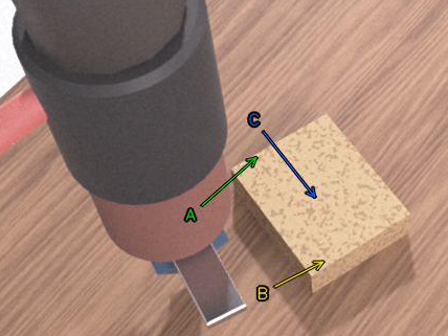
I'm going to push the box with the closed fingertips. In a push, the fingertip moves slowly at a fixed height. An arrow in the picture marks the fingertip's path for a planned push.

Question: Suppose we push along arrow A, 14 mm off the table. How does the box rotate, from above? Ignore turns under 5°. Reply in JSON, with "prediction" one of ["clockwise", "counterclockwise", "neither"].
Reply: {"prediction": "clockwise"}
